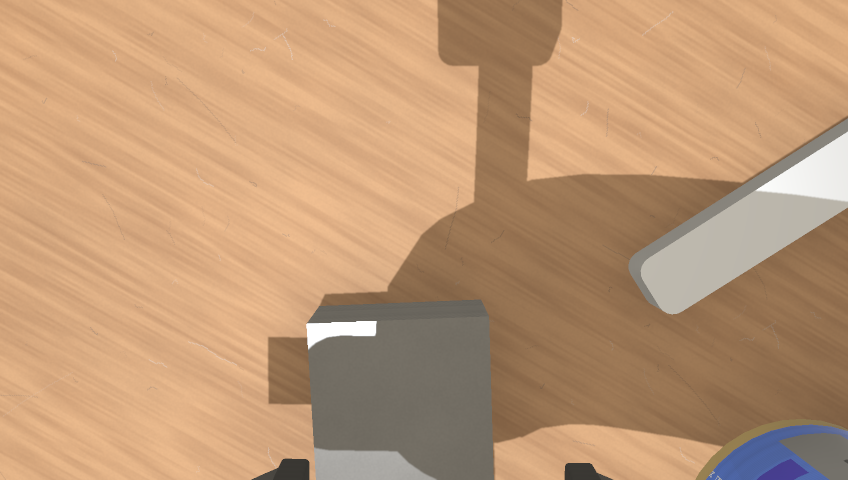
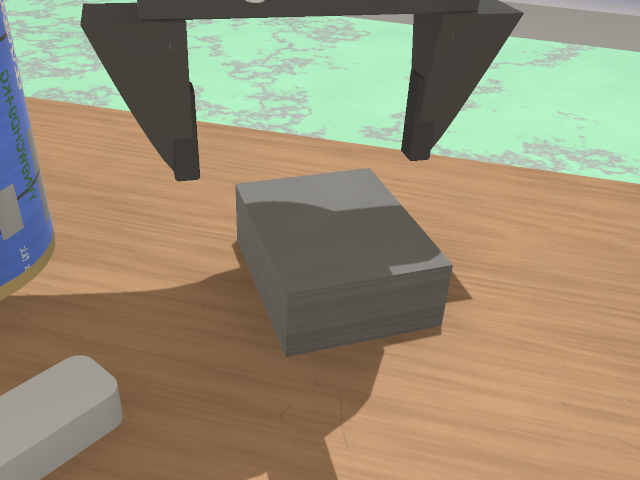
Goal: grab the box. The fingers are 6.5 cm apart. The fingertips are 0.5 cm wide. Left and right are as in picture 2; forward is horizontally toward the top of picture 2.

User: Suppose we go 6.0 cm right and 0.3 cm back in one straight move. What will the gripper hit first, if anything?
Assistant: Nothing
